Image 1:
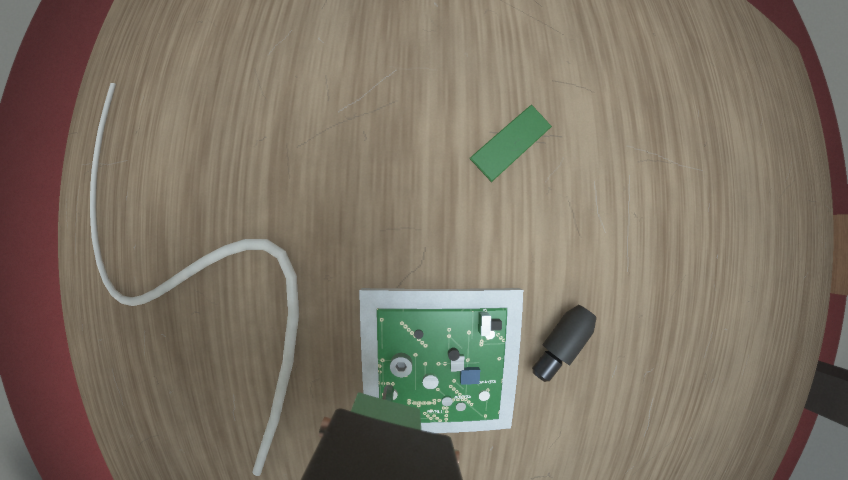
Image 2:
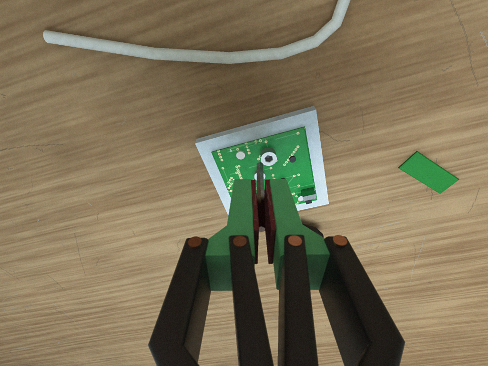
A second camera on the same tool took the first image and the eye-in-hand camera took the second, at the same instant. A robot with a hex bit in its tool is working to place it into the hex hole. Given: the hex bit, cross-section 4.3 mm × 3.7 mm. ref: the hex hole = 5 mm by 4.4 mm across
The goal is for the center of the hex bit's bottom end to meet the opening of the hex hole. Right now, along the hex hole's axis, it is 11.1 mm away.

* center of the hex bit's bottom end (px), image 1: (389, 388)
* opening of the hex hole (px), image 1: (401, 367)
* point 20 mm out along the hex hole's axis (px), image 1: (398, 387)
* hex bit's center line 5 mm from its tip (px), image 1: (388, 394)
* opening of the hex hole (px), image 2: (268, 159)
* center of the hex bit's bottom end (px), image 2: (259, 164)
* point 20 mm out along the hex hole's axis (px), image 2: (271, 177)
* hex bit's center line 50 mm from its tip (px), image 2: (261, 228)
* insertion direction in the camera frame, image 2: [-0.01, -0.60, 0.80]
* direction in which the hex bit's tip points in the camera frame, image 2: [0.04, -0.61, 0.79]
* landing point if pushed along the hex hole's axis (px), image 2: (258, 155)
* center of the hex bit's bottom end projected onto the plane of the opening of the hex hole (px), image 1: (391, 377)
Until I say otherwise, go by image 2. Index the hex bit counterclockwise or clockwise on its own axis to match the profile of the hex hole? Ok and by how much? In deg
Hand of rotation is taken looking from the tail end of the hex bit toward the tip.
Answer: Hard to tell from this view: probably between 3° clockwise and 25° counterclockwise. I'd look again from closer, or from another side.
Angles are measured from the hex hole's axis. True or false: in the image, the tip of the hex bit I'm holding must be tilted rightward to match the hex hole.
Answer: False
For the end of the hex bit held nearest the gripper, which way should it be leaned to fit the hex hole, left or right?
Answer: right
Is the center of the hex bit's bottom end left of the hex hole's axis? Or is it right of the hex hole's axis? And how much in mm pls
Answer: left, 5.8 mm
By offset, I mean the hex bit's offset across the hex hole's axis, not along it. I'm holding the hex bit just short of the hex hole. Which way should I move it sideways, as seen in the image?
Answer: Right.
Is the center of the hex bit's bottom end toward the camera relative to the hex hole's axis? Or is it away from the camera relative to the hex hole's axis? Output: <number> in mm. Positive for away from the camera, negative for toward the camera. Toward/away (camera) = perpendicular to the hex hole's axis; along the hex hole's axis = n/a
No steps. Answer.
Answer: -3.9
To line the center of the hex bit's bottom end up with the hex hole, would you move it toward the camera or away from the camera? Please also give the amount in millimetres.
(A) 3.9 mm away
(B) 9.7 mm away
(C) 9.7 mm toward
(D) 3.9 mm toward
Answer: A
